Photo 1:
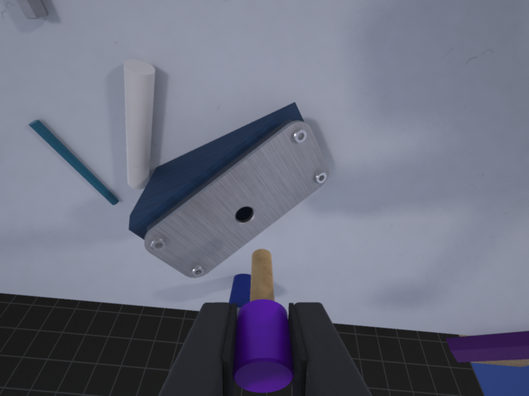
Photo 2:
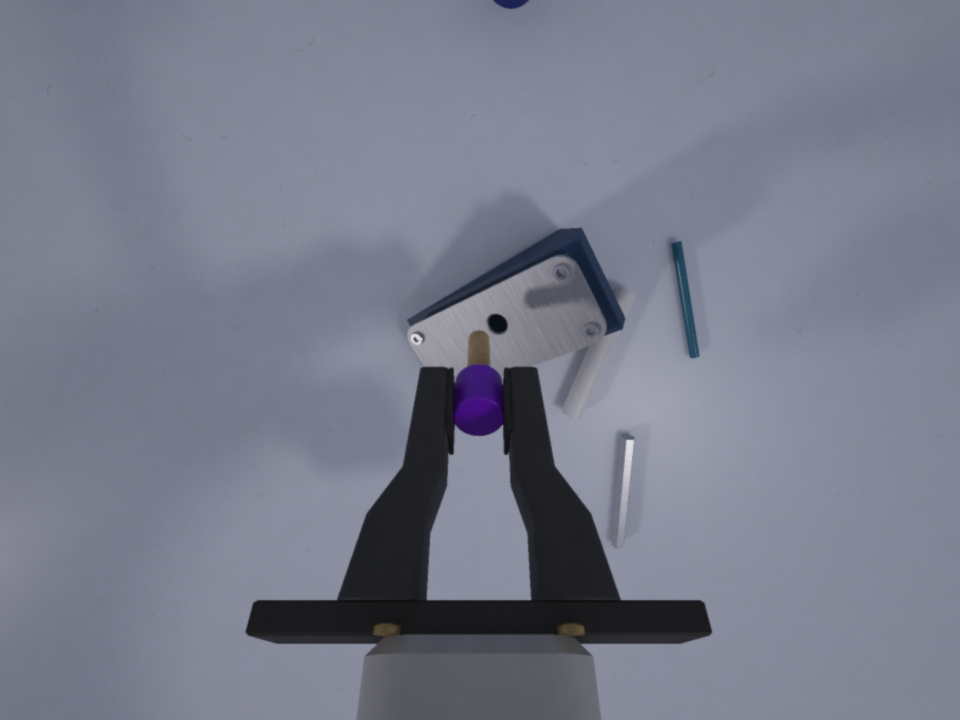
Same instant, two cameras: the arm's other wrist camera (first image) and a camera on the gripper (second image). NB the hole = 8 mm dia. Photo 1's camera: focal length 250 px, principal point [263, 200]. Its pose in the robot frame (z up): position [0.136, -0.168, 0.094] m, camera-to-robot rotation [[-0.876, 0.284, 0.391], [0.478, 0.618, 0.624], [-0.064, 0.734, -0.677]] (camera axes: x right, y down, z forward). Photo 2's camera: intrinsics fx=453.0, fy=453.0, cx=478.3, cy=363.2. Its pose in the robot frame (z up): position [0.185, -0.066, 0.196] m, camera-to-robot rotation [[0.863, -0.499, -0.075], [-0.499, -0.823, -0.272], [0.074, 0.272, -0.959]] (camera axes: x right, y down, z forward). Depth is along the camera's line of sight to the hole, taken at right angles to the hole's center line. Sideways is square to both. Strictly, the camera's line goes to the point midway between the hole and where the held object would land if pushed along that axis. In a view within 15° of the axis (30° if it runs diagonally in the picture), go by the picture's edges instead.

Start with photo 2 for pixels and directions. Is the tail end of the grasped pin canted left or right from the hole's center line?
Right
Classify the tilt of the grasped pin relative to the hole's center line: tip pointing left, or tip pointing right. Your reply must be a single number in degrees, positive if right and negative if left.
-20
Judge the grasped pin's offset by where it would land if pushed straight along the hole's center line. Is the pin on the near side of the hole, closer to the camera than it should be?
Yes
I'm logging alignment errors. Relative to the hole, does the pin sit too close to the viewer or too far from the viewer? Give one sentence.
It sits too close to the viewer.
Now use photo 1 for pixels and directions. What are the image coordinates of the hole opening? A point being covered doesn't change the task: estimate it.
[245, 215]
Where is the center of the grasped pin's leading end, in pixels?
[261, 254]
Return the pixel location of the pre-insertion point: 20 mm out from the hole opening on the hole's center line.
[262, 246]
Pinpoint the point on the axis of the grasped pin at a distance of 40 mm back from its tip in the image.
[263, 375]
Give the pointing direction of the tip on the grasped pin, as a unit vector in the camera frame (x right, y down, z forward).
[-0.02, -0.48, 0.88]
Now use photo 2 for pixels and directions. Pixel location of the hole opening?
[496, 324]
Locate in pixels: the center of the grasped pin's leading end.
[478, 337]
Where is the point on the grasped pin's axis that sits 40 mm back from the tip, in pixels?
[478, 417]
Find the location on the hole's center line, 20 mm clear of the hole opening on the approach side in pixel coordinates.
[477, 348]
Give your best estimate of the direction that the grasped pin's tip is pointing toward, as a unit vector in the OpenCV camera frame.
[0.00, -0.57, 0.82]
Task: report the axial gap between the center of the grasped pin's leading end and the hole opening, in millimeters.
19.9 mm
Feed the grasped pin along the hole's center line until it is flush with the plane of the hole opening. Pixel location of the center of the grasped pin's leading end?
[498, 314]
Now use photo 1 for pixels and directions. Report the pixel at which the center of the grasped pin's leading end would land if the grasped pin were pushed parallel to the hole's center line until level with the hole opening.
[244, 223]
